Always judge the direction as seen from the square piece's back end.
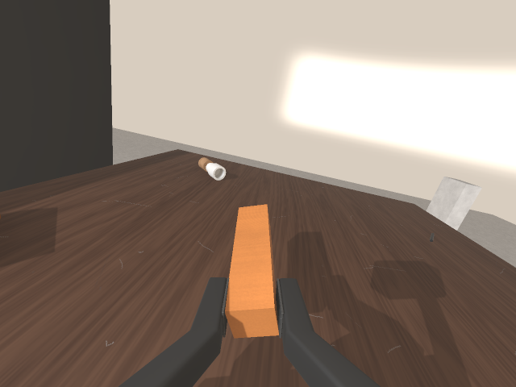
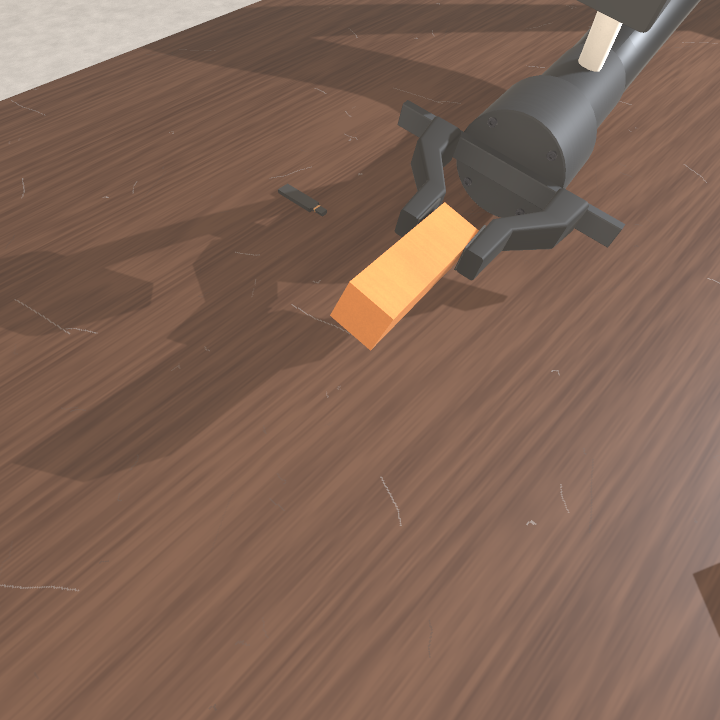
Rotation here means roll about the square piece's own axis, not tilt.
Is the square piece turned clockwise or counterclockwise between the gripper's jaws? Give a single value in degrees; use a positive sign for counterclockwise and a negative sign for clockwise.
+9
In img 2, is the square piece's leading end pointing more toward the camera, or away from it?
toward
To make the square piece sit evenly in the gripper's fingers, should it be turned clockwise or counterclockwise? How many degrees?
clockwise, 9°
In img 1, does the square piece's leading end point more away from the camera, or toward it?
away
